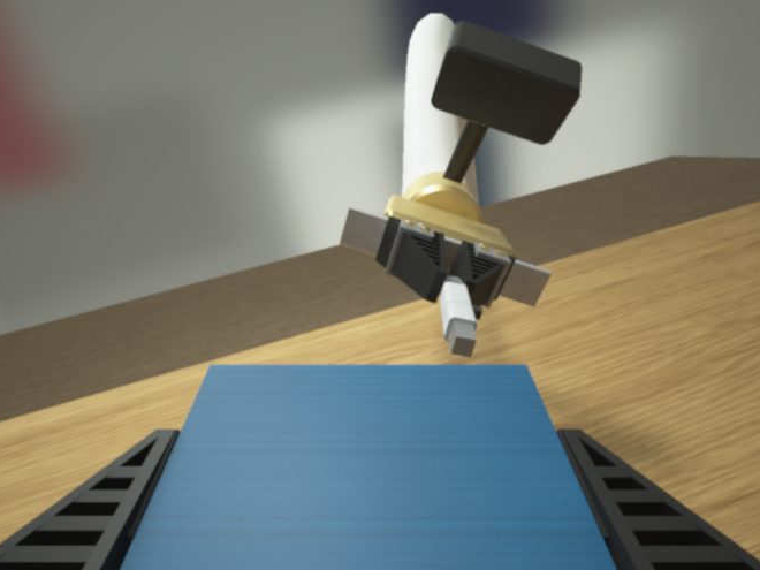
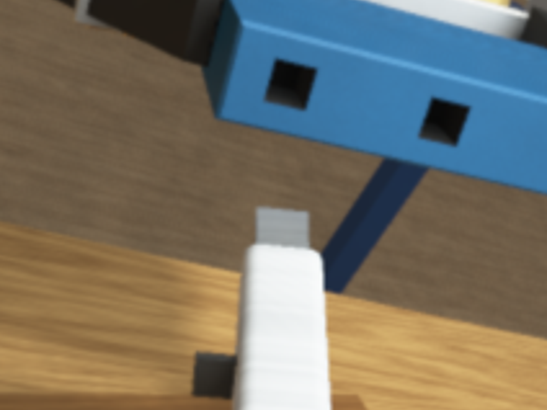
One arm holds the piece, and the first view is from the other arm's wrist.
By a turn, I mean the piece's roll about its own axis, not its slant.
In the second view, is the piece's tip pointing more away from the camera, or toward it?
away
